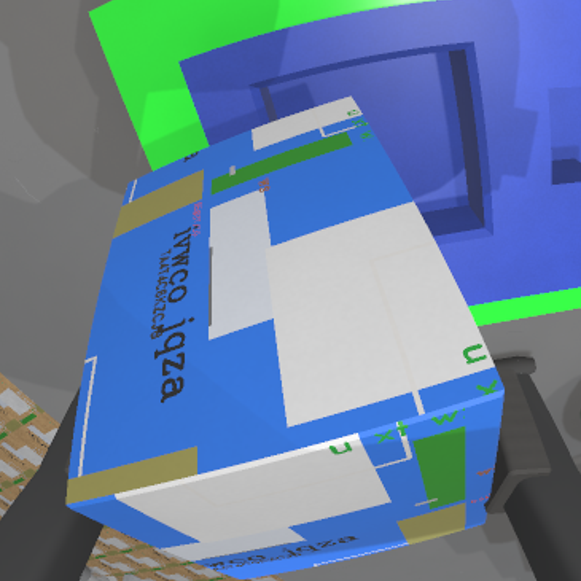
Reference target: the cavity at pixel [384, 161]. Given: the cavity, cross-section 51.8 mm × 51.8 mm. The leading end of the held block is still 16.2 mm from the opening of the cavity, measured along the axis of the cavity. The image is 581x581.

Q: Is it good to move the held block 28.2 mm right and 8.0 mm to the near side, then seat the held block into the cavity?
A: No. Tilt the held block's tail end 7° left and 12° to the near side, pivoting on its leading end. Roll it 4° clockwise, as seen from its tail end. Then make that move, and push it straight in.
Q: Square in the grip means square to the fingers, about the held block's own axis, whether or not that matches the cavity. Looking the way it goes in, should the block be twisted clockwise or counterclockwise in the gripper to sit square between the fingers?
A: It should be twisted clockwise in the gripper.
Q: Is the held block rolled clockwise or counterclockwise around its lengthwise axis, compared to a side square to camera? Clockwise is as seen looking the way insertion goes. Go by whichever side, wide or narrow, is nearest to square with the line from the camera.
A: counterclockwise
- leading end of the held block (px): (275, 223)
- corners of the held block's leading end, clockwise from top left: (128, 182), (350, 95), (395, 264), (223, 320)
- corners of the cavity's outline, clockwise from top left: (258, 90), (467, 50), (486, 231), (311, 263)
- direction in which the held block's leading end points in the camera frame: [-0.14, -0.80, 0.58]
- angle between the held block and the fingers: 12°
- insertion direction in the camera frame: [0.01, -0.68, 0.73]
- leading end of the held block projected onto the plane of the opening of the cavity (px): (279, 198)
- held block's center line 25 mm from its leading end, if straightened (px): (266, 277)
